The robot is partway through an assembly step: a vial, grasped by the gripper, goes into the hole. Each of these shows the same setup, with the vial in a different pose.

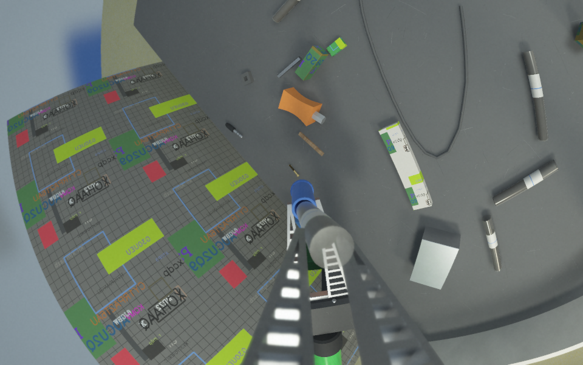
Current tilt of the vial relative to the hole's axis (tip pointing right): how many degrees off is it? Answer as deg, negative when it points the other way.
-4

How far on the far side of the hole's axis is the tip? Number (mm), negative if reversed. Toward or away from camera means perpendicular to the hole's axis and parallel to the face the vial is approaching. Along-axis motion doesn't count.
-4.1
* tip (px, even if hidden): x=306, y=211
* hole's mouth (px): x=304, y=209
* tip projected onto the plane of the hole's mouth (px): x=305, y=204

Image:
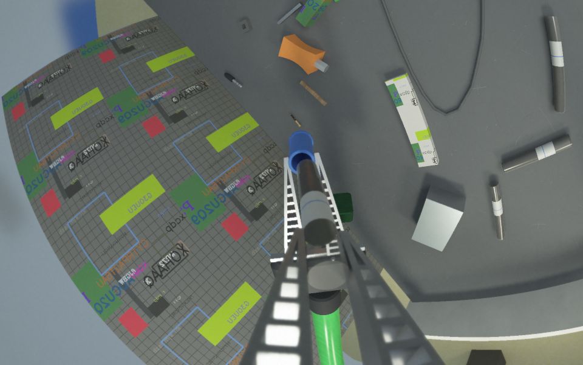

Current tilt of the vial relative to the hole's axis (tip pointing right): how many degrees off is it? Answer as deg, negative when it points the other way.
-3

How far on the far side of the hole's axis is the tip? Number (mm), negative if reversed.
+0.7
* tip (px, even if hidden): x=306, y=168
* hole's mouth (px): x=301, y=162
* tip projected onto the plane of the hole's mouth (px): x=306, y=163

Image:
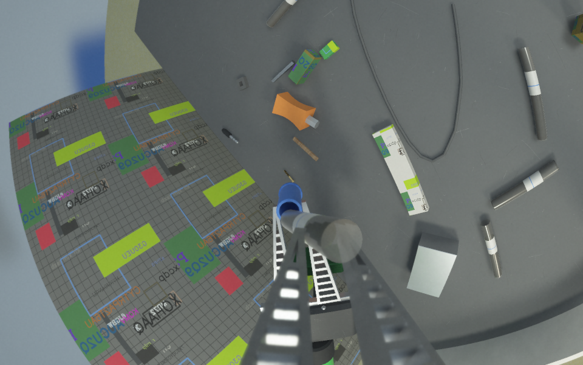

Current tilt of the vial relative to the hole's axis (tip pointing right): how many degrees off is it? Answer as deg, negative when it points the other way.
-10

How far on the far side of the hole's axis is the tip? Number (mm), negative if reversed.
+2.5
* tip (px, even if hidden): x=290, y=219
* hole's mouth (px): x=289, y=211
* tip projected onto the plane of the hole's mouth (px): x=290, y=214

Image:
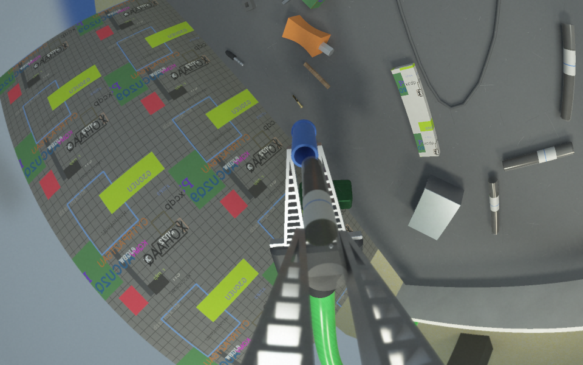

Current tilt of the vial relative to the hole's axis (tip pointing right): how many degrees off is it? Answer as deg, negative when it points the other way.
-1

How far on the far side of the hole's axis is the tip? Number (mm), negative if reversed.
+2.1
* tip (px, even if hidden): x=311, y=165
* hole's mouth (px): x=304, y=156
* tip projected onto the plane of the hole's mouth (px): x=311, y=158

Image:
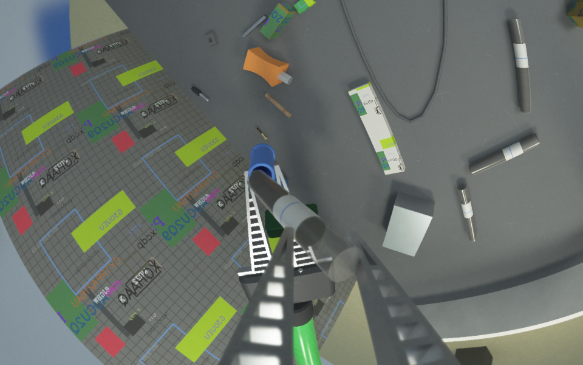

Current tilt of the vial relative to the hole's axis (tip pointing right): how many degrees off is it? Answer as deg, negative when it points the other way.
-19

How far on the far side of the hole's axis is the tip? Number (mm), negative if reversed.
-2.5
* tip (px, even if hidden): x=256, y=179
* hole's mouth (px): x=261, y=175
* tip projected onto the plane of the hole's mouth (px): x=257, y=172

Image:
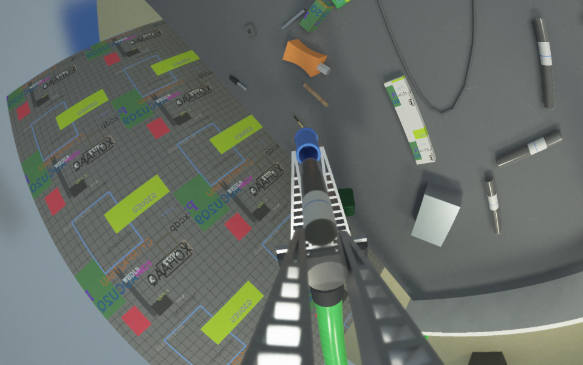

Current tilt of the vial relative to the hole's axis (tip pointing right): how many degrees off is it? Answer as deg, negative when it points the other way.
-1

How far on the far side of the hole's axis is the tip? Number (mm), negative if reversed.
-0.6
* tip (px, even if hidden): x=310, y=167
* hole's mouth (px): x=308, y=155
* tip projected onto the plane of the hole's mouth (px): x=308, y=154
